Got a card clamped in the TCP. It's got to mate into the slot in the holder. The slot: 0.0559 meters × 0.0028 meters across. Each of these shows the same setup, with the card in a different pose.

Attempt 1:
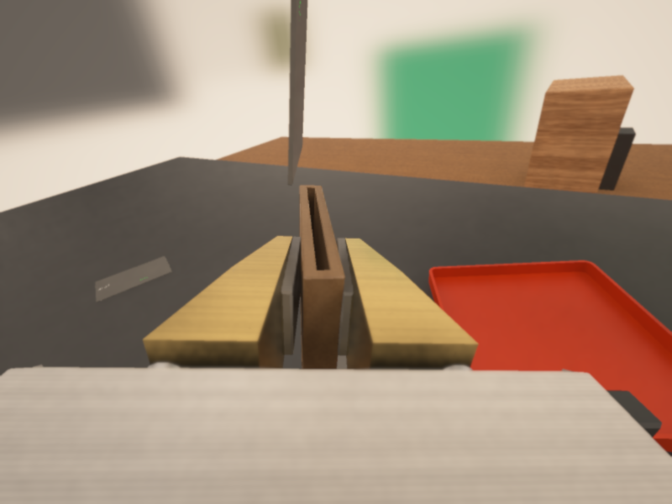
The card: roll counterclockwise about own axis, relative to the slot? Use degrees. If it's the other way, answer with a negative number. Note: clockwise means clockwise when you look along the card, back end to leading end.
-3.4

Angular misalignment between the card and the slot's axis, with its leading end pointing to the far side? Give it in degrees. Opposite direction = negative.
-2.3

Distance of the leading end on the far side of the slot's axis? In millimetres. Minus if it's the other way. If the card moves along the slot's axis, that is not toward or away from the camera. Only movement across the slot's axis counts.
+5.9

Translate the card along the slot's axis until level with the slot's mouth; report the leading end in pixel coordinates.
(297, 208)

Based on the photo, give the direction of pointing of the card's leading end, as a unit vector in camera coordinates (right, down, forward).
[-0.09, 0.89, 0.45]

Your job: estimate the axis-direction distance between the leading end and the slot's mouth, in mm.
14.1 mm

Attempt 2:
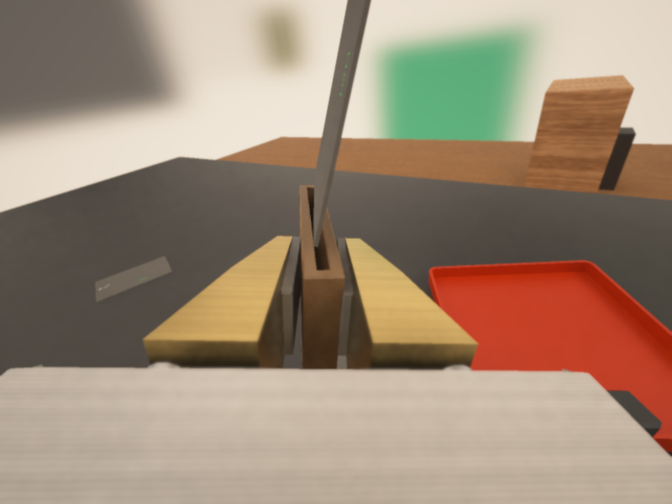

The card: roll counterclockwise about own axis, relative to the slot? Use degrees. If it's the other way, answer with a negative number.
-3.2

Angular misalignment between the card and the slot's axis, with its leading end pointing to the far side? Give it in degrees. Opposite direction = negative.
-0.5

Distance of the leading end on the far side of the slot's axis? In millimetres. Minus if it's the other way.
+4.3

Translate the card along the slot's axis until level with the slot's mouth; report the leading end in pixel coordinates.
(315, 211)

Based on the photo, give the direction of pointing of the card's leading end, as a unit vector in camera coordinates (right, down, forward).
[-0.22, 0.86, 0.46]

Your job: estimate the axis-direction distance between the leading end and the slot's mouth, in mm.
2.2 mm

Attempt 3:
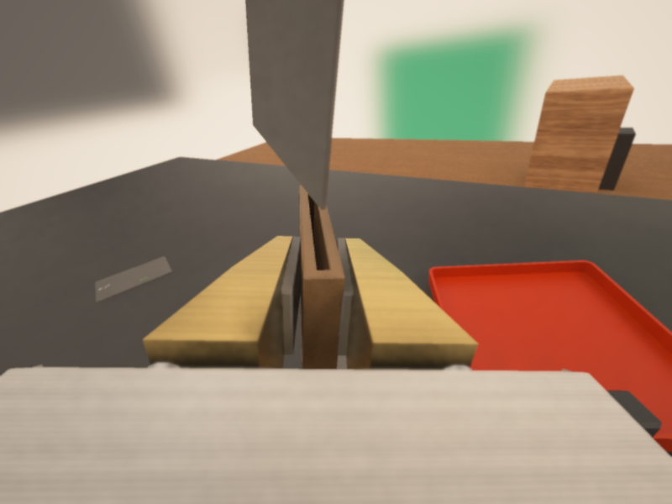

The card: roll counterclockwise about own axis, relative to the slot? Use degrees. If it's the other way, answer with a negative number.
+18.2

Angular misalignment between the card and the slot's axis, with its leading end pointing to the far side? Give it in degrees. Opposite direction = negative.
+7.0

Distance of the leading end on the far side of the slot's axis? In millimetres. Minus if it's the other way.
-6.0

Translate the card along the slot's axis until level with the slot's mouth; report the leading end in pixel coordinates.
(281, 225)

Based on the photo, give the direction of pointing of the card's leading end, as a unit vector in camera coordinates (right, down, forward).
[-0.10, 0.81, 0.58]

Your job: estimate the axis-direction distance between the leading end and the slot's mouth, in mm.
17.6 mm

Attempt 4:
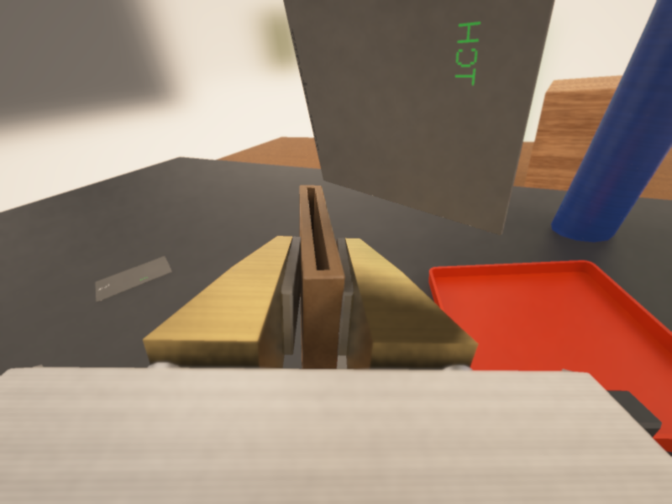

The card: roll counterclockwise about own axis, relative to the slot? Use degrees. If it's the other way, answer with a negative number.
+38.3

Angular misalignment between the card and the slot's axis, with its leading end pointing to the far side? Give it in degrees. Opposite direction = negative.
+12.6

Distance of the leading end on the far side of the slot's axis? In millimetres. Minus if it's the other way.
-2.4

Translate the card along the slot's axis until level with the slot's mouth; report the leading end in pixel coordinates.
(390, 226)

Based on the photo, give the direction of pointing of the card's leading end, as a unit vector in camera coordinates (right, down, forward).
[0.18, 0.75, 0.64]

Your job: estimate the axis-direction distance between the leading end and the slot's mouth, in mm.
7.1 mm

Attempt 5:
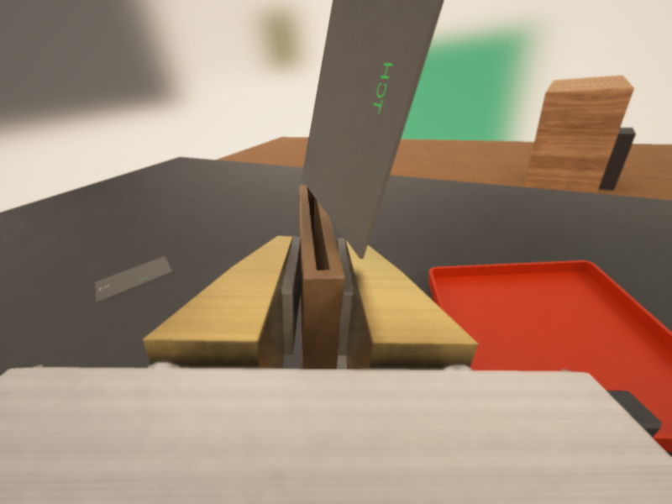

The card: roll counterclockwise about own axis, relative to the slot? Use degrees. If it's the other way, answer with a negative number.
+12.5

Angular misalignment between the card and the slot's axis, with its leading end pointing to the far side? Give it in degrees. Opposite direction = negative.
-0.3

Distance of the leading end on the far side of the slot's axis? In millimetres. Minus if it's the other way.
+1.7

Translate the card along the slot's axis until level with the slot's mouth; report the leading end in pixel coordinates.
(324, 214)

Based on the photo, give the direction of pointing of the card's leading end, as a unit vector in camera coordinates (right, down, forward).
[-0.22, 0.86, 0.46]

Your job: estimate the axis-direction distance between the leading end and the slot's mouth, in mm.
1.6 mm

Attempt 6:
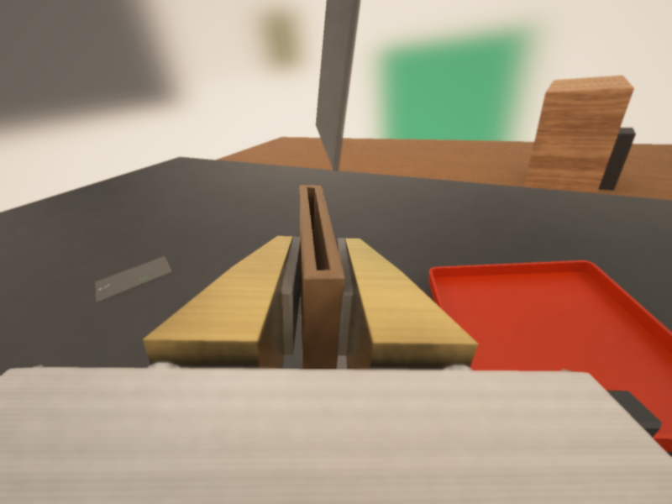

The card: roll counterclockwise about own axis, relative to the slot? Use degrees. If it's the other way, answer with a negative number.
-0.8

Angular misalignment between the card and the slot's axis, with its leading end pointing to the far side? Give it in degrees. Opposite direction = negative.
-0.6

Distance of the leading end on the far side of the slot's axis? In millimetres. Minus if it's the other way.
-9.8

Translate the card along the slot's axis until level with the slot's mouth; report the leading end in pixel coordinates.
(319, 231)

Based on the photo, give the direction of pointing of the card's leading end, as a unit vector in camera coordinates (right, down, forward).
[-0.13, 0.87, 0.47]

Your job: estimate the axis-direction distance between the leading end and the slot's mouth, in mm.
22.2 mm

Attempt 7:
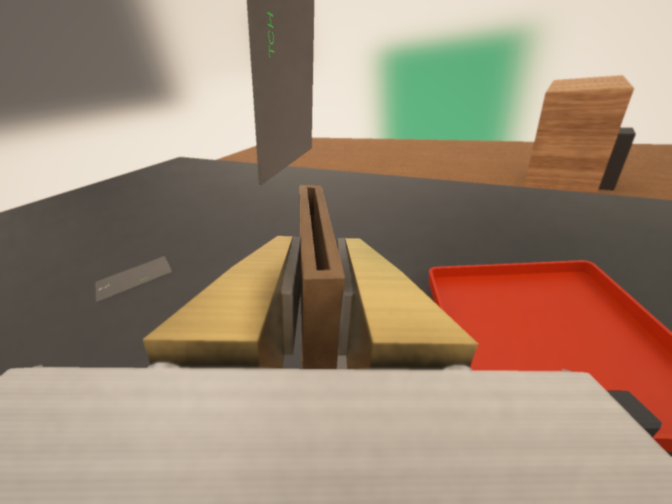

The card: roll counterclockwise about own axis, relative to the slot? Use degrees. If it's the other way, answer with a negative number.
-16.4

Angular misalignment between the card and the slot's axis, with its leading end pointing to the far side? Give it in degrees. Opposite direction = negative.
0.0

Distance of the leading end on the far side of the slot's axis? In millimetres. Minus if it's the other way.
+23.2

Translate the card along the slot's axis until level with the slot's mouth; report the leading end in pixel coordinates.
(291, 190)

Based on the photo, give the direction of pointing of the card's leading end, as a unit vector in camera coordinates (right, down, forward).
[-0.06, 0.87, 0.48]

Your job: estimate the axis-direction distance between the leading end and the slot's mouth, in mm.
9.7 mm

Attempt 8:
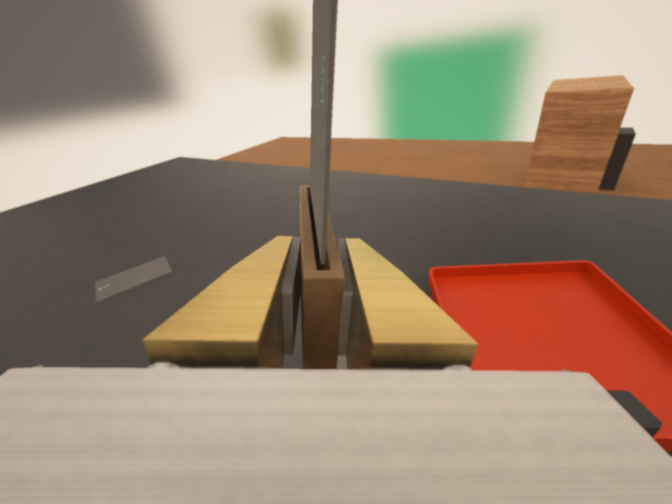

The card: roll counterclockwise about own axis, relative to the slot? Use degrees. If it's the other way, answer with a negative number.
0.0

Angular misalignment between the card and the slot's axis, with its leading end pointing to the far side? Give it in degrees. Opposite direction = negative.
0.0

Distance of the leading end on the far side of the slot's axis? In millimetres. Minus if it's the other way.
0.0

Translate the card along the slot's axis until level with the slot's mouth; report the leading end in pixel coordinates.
(315, 216)

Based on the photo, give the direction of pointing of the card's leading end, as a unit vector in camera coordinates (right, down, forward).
[-0.06, 0.87, 0.48]

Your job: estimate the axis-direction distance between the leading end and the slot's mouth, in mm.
0.6 mm
